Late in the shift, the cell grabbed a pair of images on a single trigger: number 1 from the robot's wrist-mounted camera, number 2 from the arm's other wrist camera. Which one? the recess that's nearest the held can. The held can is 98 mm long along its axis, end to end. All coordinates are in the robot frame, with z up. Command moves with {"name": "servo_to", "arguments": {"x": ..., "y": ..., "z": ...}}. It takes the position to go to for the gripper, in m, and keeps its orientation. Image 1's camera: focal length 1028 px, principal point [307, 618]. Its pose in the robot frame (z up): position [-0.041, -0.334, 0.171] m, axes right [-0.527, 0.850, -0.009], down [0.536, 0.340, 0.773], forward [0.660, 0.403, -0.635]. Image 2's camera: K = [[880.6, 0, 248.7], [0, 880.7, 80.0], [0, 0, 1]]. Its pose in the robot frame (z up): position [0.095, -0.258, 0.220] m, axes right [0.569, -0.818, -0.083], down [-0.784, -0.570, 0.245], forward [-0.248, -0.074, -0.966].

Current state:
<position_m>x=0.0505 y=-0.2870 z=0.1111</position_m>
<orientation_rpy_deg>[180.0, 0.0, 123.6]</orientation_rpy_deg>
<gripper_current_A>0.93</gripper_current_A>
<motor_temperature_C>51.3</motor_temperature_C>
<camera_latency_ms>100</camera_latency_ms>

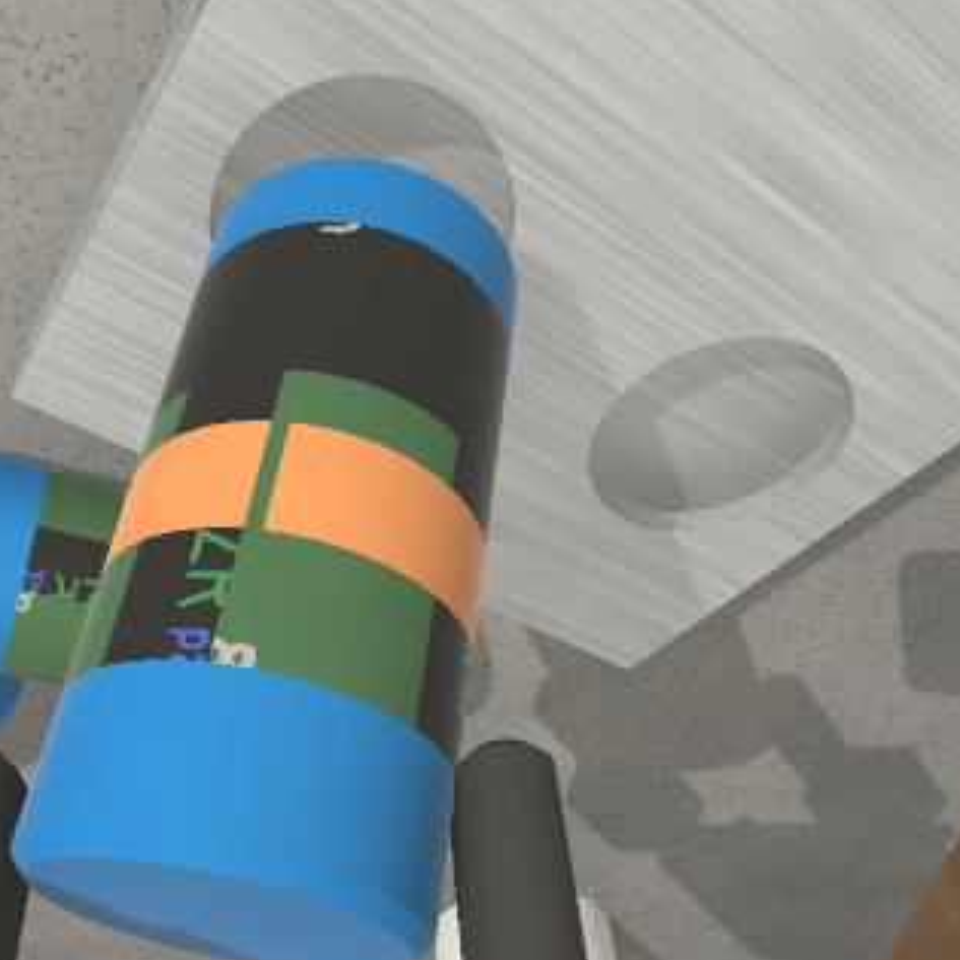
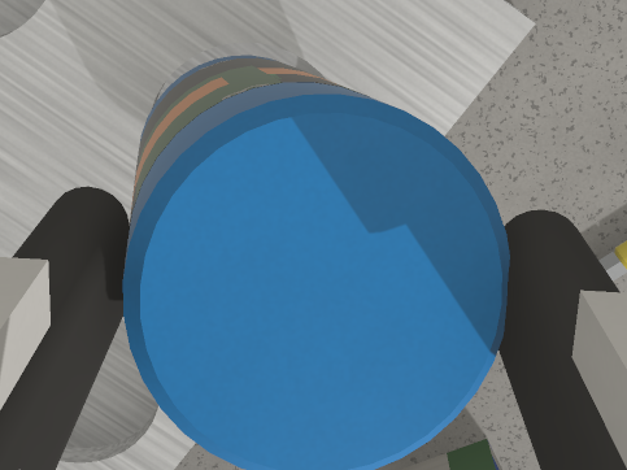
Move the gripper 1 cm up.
{"name": "servo_to", "arguments": {"x": 0.0505, "y": -0.2870, "z": 0.1211}}

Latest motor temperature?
51.3 C

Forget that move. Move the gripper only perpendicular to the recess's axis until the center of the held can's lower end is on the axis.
{"name": "servo_to", "arguments": {"x": 0.0500, "y": -0.2873, "z": 0.1111}}
